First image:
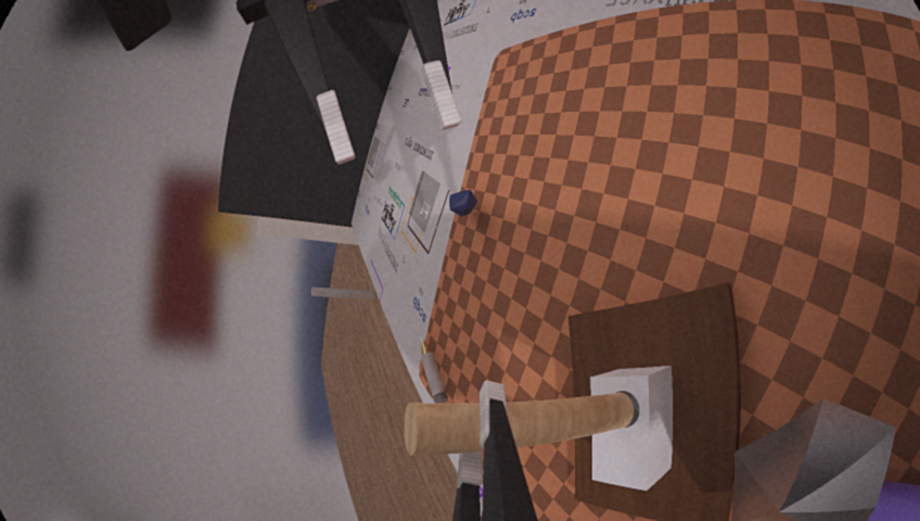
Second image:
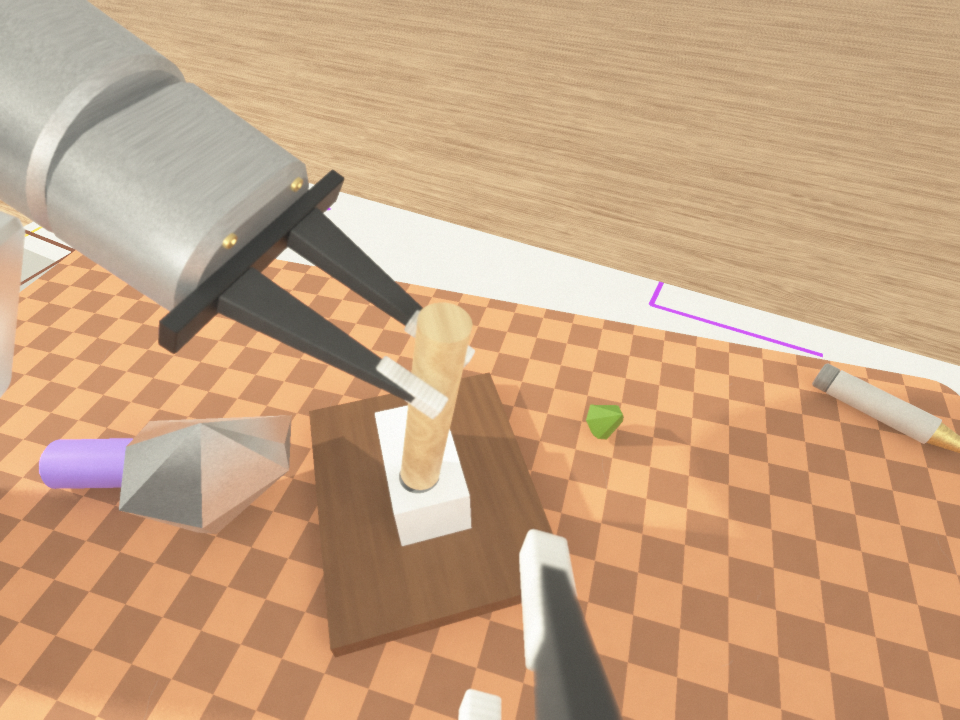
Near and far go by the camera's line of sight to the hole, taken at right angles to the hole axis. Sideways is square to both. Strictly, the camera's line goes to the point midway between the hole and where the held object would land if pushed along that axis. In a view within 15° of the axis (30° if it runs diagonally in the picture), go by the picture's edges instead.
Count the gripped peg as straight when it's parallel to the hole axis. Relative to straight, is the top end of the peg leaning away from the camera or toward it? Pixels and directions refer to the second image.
It leans 6 degrees toward the camera.
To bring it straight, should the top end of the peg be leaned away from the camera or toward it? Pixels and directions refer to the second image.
Lean it 6 degrees away from the camera.
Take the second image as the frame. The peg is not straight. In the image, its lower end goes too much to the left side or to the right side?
left
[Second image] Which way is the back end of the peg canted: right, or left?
It's canted right.
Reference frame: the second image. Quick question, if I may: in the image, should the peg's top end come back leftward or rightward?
It should come back 9° leftward.
